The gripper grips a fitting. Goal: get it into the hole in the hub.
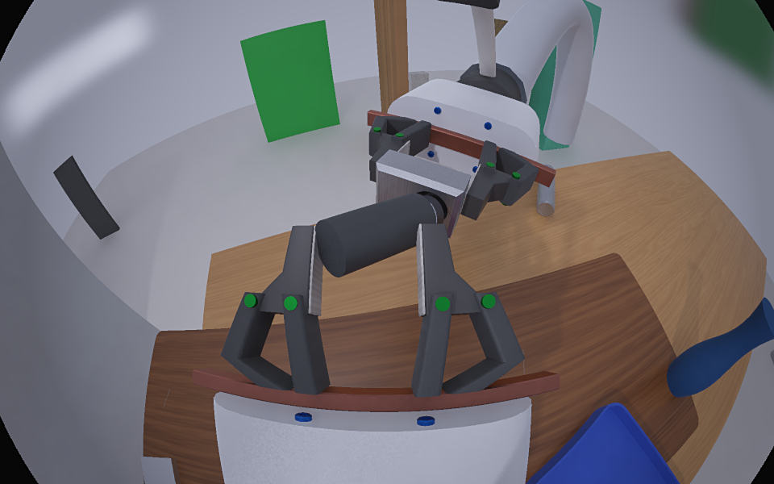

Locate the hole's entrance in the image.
(428, 207)
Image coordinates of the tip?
(429, 213)
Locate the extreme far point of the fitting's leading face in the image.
(420, 225)
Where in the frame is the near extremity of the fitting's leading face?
(438, 201)
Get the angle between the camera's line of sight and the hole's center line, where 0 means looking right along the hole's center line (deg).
43 deg
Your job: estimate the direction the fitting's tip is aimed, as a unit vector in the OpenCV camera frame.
[0.72, -0.28, 0.63]
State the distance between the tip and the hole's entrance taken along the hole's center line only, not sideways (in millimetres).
5 mm
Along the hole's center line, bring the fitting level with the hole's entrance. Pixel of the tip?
(432, 207)
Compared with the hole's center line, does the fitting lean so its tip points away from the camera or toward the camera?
Away
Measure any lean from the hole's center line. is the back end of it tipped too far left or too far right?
left
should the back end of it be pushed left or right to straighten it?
right
